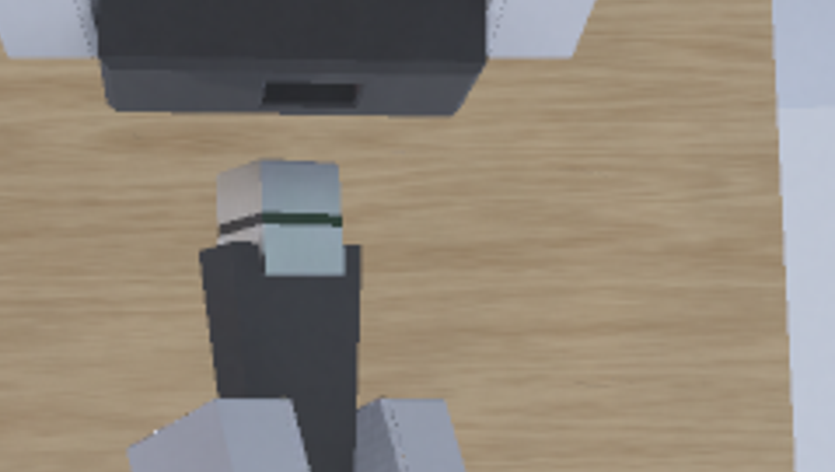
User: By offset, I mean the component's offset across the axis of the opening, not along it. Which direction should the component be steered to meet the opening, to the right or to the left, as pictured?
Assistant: It should be steered to the right.

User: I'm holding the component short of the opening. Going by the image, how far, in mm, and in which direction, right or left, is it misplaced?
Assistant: 3 mm, left

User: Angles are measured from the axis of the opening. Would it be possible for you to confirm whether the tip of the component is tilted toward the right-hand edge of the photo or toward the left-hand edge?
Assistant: It is tilted toward the left-hand edge.

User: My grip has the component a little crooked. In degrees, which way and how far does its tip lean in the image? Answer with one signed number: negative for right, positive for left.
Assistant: 3°
